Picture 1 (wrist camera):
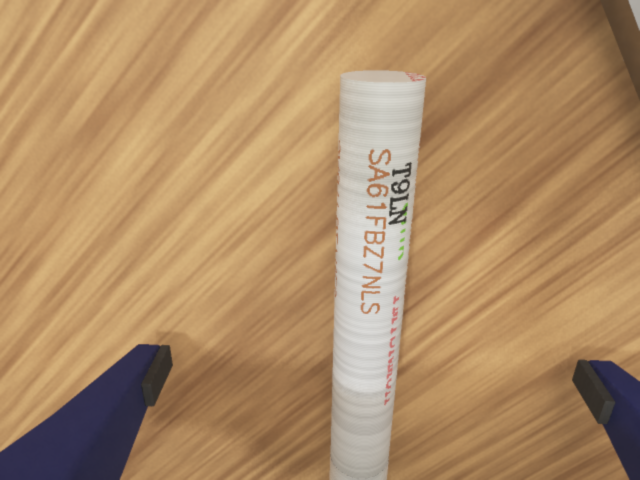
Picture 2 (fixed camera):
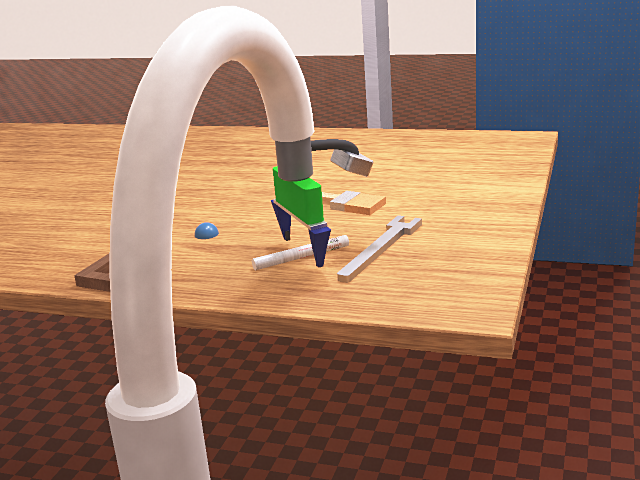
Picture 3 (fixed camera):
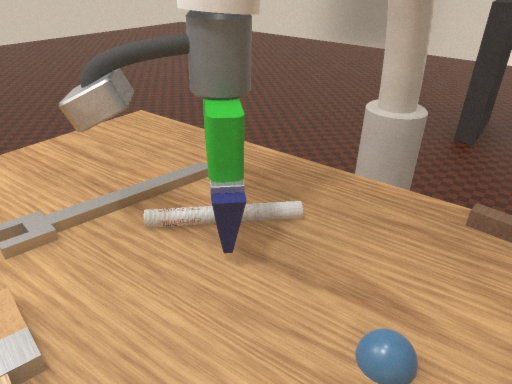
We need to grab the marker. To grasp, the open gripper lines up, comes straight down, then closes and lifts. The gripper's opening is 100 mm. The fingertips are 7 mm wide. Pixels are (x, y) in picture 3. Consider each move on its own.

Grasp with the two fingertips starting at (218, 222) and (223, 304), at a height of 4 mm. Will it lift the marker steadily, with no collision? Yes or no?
No

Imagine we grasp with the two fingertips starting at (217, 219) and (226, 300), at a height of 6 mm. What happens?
A finger hits the marker on the way in.

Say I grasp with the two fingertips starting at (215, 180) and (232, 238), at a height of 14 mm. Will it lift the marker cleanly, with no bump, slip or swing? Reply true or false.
false

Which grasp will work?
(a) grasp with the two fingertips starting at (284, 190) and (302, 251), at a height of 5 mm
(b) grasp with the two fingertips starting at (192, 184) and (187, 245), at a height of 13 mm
(a)

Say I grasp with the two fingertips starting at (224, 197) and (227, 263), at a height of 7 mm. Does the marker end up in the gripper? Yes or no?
Yes

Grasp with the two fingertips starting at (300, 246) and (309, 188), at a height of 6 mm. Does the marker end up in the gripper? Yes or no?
No

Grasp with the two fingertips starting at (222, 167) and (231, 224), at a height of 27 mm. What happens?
The fingers miss it, and close on air.
